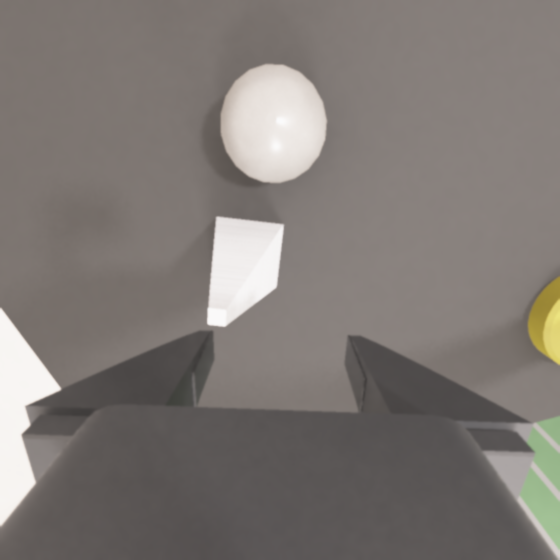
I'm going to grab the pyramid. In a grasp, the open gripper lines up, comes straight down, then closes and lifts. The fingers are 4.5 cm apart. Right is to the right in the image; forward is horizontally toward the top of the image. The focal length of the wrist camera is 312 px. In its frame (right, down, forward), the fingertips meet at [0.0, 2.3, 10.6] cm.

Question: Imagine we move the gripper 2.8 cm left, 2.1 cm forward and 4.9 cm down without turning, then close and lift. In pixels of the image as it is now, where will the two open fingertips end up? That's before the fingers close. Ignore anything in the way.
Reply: [174, 250] and [270, 253]

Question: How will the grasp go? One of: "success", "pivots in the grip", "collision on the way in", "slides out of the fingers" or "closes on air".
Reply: closes on air

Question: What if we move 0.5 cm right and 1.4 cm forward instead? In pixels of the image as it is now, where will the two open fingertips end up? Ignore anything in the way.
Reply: [227, 308] and [365, 312]

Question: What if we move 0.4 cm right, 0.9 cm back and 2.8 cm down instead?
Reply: [238, 330] and [341, 333]

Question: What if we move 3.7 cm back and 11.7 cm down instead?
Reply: [252, 306] and [313, 308]

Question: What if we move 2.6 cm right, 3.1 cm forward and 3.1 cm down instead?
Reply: [290, 238] and [402, 242]

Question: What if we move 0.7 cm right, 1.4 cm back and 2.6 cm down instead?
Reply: [244, 341] and [347, 345]

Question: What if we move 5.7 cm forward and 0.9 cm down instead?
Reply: [207, 167] and [353, 172]

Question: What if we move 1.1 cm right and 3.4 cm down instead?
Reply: [254, 305] and [355, 308]
